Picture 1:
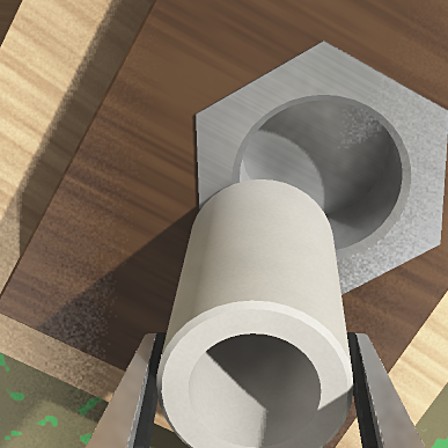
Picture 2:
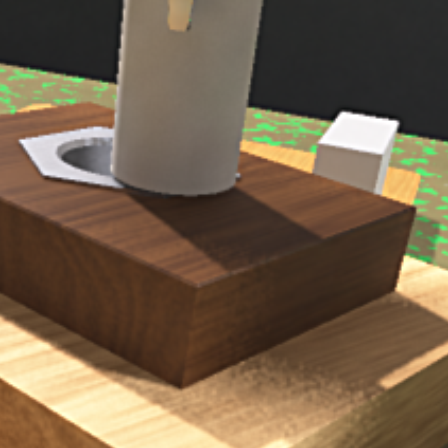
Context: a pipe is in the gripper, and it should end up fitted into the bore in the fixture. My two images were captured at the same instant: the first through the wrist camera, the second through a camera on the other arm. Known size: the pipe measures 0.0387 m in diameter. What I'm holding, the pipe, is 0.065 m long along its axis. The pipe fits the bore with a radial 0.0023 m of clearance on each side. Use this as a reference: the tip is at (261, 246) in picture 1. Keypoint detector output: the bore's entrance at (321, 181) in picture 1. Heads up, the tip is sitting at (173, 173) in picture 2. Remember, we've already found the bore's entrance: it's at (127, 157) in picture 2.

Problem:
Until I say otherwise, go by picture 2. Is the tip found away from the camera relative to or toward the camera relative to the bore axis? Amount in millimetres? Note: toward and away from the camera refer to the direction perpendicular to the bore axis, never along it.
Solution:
toward, 18.8 mm
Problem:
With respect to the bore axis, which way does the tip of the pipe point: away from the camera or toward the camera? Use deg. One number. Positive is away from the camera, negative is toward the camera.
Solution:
1
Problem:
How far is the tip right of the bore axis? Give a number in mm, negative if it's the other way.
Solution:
15.0
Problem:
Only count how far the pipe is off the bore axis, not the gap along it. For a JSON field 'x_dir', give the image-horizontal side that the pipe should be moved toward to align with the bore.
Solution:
left
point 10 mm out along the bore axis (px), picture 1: (324, 195)
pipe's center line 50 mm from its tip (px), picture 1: (256, 348)
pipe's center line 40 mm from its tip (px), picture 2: (188, 40)
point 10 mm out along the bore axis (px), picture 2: (130, 127)
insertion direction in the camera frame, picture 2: [-0.09, 0.88, 0.46]
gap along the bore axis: 1.9 mm
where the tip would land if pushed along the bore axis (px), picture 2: (172, 179)
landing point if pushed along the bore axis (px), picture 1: (261, 243)
